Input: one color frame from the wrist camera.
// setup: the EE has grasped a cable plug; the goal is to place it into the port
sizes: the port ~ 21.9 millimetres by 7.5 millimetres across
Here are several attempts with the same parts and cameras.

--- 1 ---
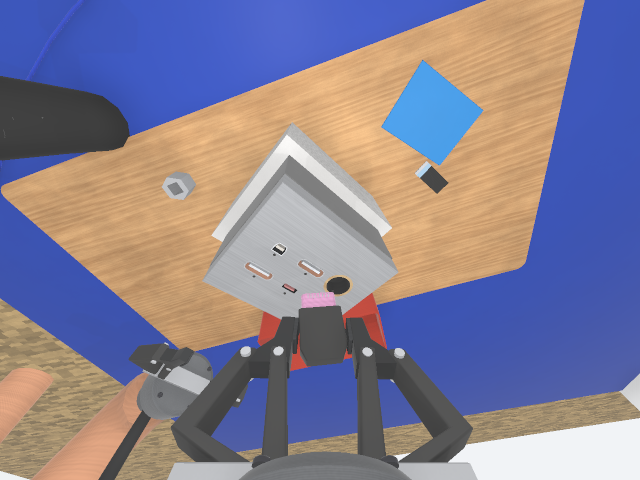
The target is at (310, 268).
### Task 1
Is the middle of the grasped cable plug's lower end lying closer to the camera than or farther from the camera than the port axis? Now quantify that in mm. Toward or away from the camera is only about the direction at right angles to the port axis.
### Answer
closer, 1.7 mm
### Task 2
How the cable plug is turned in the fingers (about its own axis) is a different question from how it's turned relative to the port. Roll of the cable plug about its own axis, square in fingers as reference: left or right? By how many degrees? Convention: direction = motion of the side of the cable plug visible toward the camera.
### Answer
right, 1°
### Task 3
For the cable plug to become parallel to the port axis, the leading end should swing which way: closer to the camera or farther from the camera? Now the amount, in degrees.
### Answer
farther, 9°
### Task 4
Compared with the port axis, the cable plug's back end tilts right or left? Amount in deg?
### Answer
right, 3°
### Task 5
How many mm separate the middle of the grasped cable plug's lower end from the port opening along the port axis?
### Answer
29.4 mm

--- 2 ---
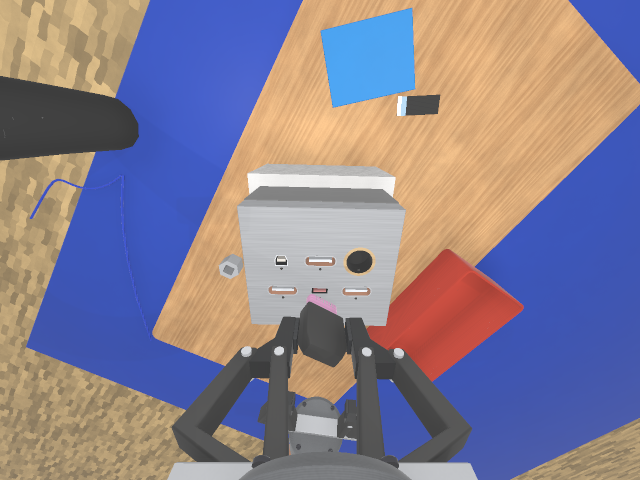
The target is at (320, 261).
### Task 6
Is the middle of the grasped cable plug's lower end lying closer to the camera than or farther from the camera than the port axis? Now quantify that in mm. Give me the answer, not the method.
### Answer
farther, 17.2 mm
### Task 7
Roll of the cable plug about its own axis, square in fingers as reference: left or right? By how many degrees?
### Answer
right, 31°
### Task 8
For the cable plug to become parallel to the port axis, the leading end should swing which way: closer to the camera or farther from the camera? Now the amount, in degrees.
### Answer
0°
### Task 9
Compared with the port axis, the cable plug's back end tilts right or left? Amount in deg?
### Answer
right, 1°
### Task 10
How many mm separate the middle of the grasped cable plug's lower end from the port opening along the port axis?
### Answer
25.9 mm

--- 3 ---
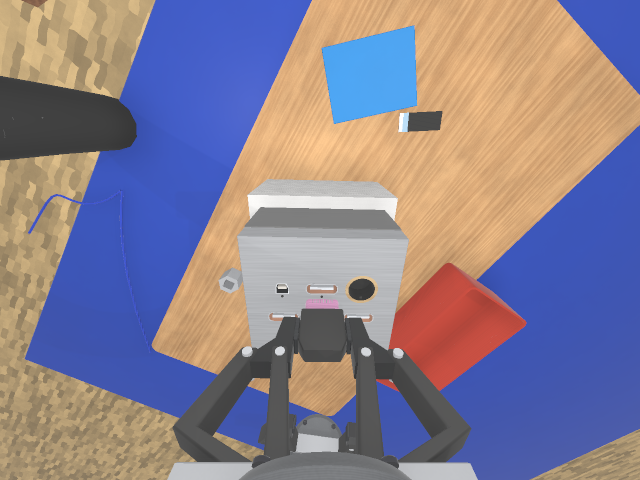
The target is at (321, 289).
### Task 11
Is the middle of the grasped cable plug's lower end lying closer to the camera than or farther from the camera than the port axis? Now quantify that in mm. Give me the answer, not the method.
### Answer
0.0 mm
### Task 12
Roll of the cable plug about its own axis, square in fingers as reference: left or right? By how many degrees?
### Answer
0°
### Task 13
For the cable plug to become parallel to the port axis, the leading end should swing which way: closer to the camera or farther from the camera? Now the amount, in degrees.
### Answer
0°
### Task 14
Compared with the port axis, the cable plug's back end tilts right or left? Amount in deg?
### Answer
0°
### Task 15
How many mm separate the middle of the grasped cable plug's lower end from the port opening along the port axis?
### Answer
15.6 mm

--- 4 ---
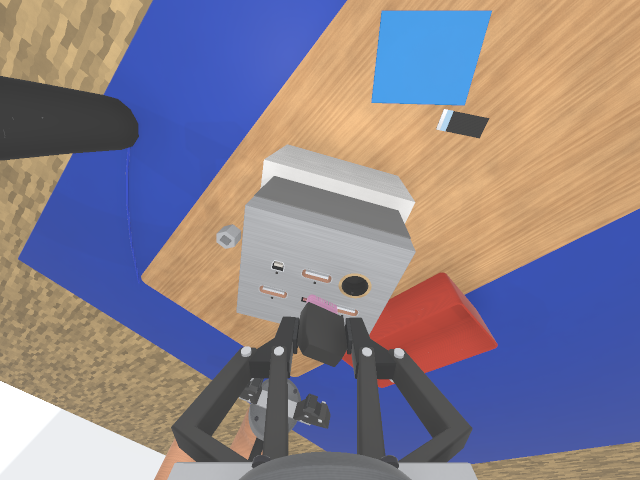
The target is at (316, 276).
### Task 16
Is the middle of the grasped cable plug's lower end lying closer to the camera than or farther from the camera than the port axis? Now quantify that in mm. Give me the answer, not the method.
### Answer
farther, 5.4 mm
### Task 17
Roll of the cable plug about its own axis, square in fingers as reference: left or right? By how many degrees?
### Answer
right, 28°
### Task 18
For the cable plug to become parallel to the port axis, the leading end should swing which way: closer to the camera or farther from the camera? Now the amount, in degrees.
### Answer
closer, 8°
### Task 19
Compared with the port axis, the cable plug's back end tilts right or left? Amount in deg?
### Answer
right, 5°
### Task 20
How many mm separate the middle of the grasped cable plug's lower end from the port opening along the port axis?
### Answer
19.8 mm

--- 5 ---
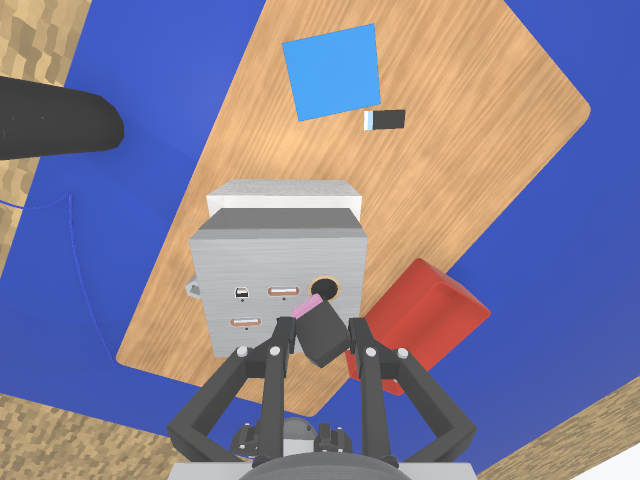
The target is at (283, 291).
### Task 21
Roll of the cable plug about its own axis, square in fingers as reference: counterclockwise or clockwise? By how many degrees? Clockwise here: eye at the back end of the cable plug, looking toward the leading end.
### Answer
counterclockwise, 25°
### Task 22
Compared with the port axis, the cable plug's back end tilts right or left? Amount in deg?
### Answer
right, 20°
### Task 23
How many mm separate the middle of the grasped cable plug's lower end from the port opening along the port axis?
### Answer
14.5 mm

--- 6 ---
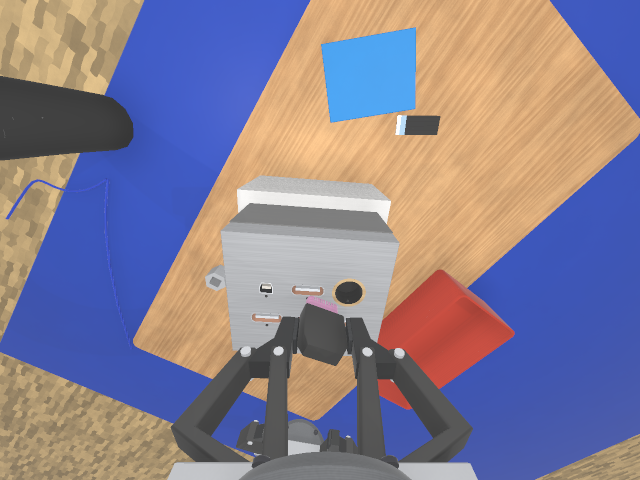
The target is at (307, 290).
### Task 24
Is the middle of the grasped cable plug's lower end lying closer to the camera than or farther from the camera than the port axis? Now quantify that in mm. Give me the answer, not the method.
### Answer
farther, 3.0 mm
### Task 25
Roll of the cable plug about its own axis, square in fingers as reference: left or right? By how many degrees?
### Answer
right, 23°
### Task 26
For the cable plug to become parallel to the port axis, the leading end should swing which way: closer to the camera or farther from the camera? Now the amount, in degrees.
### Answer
closer, 1°
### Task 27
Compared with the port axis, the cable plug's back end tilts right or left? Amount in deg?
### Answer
0°
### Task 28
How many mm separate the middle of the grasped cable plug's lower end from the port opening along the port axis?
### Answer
9.9 mm
